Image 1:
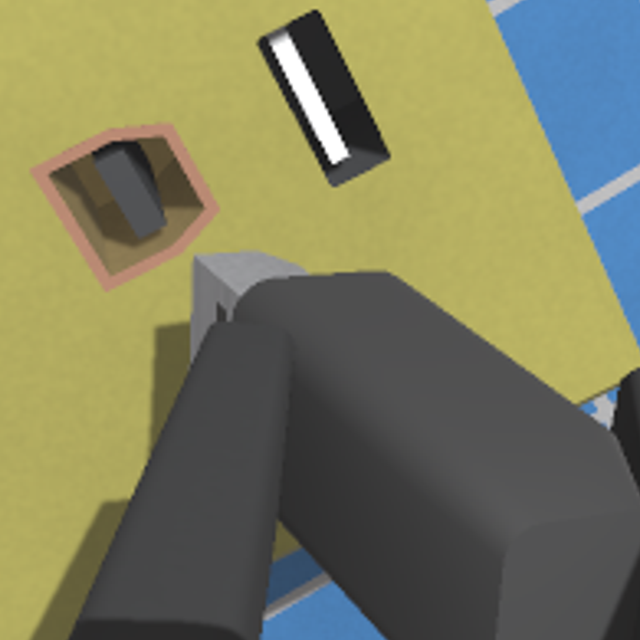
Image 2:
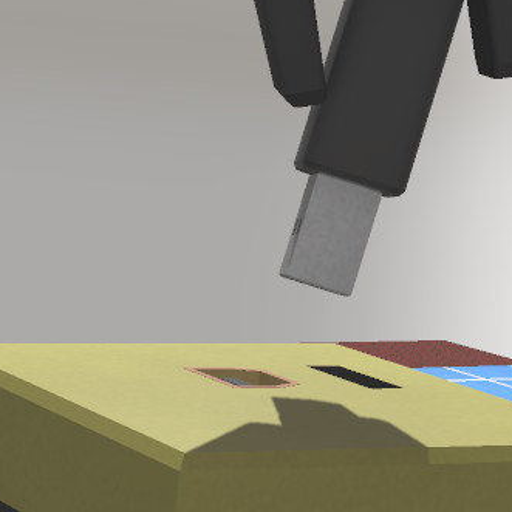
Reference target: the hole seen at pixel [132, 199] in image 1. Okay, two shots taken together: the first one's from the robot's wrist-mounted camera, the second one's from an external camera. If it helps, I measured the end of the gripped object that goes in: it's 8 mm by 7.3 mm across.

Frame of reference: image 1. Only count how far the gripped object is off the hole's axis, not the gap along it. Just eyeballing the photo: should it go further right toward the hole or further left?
It should go further left.

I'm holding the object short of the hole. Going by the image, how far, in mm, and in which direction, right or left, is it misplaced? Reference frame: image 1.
5.2 mm, right

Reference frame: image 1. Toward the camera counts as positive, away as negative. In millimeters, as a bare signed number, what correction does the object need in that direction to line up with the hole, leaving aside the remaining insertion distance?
4.4

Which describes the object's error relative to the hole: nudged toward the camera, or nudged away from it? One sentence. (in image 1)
It's nudged away from the camera.

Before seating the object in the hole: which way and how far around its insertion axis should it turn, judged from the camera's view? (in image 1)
counterclockwise 31°

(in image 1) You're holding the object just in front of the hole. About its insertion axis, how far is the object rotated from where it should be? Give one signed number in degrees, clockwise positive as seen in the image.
+31°

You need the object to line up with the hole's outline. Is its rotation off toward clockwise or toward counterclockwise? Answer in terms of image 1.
It's off toward clockwise.

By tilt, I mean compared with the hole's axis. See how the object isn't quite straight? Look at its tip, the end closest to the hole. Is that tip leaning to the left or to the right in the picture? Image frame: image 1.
Left

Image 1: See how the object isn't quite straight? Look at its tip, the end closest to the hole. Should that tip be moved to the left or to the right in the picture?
Right

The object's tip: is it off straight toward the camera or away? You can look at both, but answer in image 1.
Away, by 3°.
